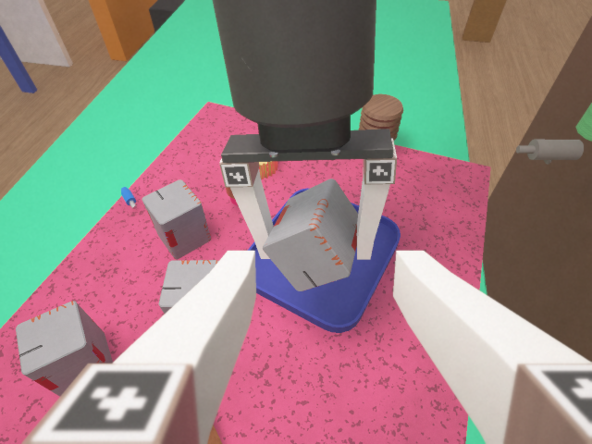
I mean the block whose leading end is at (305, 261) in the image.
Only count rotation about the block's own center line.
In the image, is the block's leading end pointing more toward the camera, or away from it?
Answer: toward
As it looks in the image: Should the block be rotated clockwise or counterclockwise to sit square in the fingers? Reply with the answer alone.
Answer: clockwise
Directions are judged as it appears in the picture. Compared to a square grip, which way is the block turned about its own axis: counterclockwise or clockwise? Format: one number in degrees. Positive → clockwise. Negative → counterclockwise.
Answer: -31
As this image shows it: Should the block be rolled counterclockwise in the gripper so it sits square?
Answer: no
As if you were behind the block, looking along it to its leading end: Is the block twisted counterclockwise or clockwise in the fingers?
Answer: clockwise
